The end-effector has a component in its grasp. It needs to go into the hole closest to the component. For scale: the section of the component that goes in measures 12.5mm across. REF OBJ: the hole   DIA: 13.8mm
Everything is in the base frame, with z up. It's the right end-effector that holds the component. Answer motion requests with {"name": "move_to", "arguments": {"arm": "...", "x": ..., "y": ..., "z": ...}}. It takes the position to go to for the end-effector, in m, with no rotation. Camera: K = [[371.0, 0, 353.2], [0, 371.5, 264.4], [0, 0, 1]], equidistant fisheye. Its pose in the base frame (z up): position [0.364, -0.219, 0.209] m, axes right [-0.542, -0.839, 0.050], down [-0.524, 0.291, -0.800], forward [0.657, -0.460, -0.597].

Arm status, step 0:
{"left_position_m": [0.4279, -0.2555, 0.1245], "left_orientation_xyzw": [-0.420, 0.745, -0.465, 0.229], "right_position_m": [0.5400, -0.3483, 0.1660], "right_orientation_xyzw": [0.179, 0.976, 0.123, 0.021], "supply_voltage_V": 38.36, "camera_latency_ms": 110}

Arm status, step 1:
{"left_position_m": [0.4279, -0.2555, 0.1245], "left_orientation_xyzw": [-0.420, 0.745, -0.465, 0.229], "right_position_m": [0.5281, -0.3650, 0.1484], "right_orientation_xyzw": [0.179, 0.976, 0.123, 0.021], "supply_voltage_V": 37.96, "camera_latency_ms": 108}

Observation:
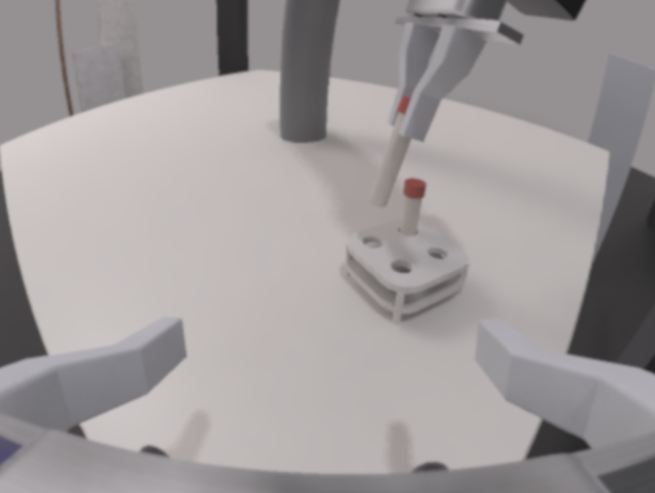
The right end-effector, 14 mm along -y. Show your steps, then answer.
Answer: Now at [0.5281, -0.3650, 0.1484]
Move by [0.0000, -0.0140, 0.0000]
x: 0.5281 + 0.0000 = 0.5281
y: -0.3650 - 0.0140 = -0.3790
z: 0.1484 + 0.0000 = 0.1484
Answer: {"name": "move_to", "arguments": {"arm": "right", "x": 0.5281, "y": -0.3790, "z": 0.1484}}
